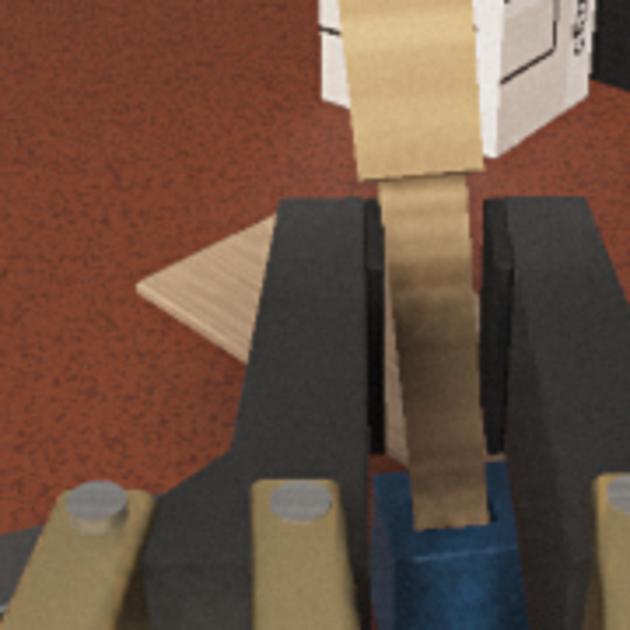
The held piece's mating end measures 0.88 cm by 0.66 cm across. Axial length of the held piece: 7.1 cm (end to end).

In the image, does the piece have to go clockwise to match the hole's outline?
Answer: No.
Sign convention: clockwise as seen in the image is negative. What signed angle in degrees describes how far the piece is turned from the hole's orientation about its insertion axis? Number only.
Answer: -8.8
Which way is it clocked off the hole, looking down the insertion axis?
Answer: Clockwise
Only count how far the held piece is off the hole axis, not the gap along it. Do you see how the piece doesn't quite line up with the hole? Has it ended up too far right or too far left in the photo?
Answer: It's ended up too far left.
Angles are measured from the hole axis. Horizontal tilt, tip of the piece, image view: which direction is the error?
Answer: Right
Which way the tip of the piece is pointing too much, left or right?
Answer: It points too much to the right.
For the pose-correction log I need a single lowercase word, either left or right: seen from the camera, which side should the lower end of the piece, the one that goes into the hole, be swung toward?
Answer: left
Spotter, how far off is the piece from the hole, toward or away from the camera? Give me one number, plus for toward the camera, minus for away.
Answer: +2.3 mm
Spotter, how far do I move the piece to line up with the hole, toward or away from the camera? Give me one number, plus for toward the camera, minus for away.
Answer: -2.3 mm
